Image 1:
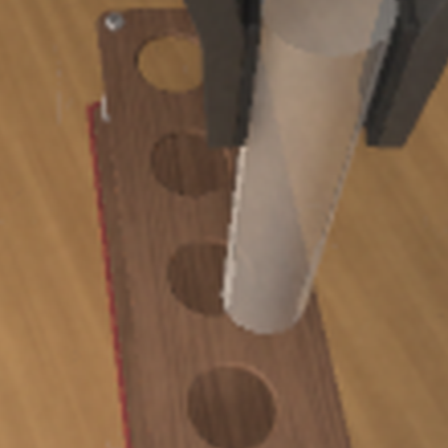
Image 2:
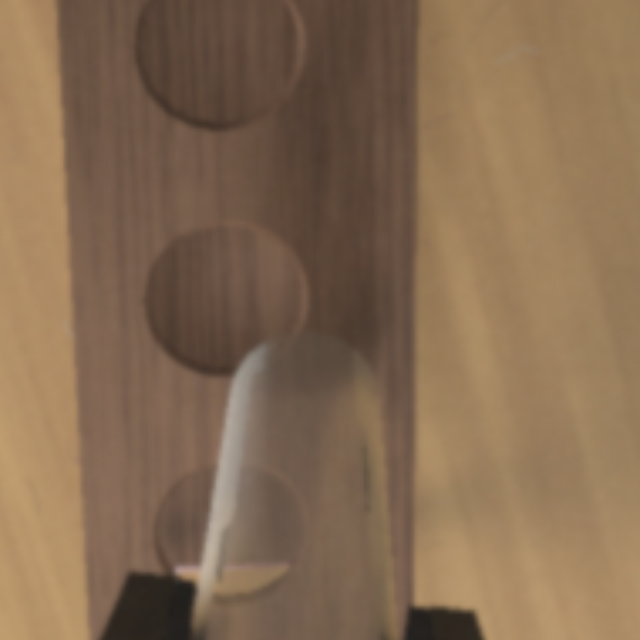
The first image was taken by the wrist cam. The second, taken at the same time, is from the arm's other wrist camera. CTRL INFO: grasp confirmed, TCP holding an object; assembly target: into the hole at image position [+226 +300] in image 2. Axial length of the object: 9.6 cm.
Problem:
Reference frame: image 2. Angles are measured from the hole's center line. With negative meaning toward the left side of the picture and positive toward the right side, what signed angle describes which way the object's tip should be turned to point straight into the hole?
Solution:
-5°
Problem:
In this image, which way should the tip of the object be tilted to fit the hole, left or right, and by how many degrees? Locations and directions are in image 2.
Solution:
Left, 5 degrees
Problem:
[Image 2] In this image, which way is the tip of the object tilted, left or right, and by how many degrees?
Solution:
Right, 5 degrees
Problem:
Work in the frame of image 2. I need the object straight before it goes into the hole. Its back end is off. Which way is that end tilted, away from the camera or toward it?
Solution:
Toward the camera.
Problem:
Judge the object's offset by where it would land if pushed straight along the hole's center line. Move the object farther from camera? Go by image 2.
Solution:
No
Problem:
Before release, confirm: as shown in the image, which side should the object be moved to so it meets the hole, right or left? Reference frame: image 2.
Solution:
Left
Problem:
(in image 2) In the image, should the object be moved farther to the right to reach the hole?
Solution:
No
